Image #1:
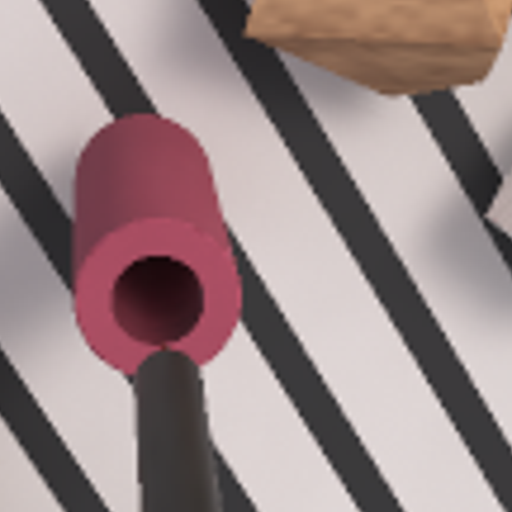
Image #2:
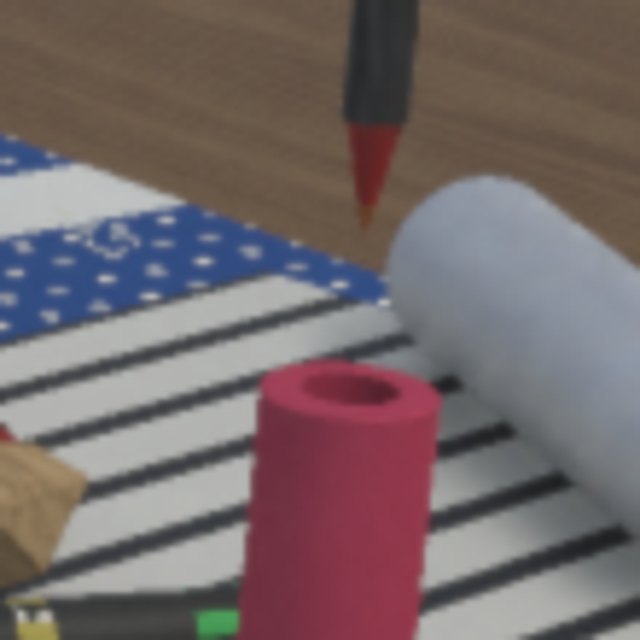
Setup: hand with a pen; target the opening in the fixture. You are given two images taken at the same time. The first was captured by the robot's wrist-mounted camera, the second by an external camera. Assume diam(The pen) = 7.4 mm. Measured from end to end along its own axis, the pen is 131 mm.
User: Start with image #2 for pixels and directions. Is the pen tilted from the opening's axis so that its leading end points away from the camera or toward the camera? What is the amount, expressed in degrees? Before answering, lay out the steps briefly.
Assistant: If it were straight, the pen would be seen about 74° from end-on
It's seen about 74° from end-on
Its tail end leans 74 - 74 = 0°
Answer: 0°
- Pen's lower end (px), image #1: (164, 347)
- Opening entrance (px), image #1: (157, 300)
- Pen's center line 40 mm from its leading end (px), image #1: (176, 469)
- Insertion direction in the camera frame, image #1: [-0.06, -0.33, 0.94]
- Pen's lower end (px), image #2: (364, 230)
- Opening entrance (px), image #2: (349, 389)
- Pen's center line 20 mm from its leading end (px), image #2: (380, 55)
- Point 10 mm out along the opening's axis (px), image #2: (357, 304)
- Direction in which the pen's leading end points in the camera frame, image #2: [-0.02, 0.95, 0.32]
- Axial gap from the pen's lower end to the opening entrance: 18.6 mm
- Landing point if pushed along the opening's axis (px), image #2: (349, 389)
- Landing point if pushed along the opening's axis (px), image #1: (158, 301)
